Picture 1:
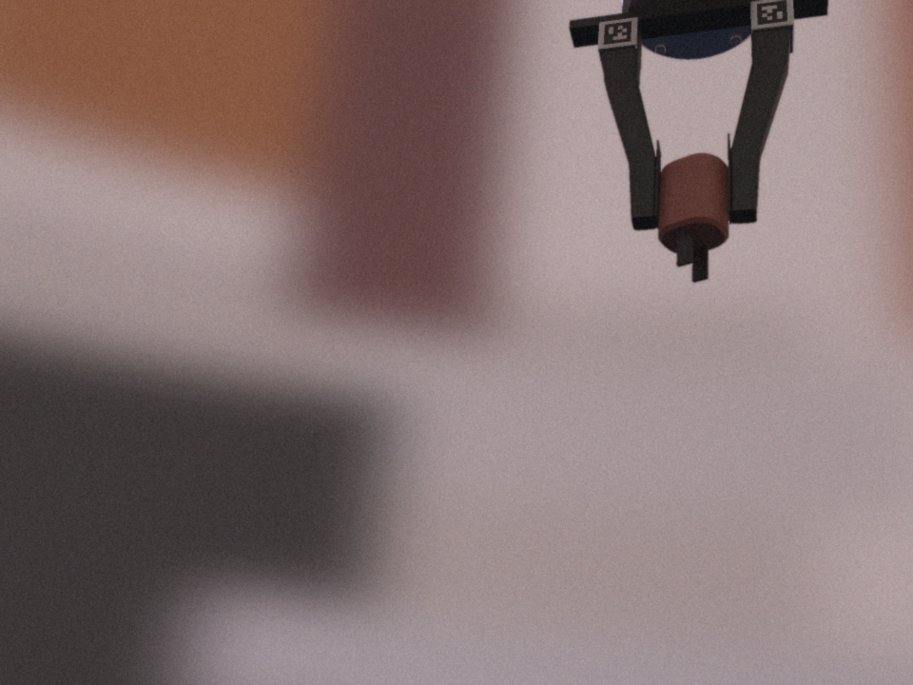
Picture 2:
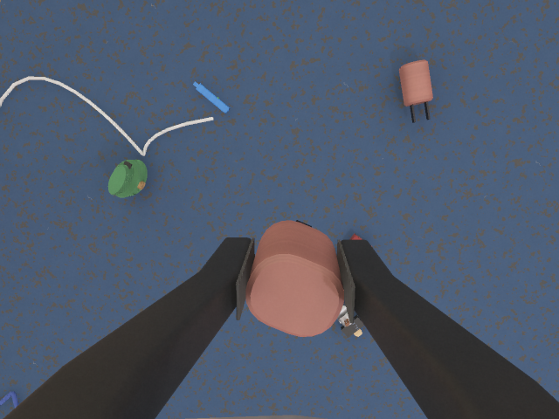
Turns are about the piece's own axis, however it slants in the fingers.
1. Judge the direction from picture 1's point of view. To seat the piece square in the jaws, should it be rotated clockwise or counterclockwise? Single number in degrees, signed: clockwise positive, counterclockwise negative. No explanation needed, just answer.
23

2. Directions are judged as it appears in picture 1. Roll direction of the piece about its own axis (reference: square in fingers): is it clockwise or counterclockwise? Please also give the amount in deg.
23 deg counterclockwise

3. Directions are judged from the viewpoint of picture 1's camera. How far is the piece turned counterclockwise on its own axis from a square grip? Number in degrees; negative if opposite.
23
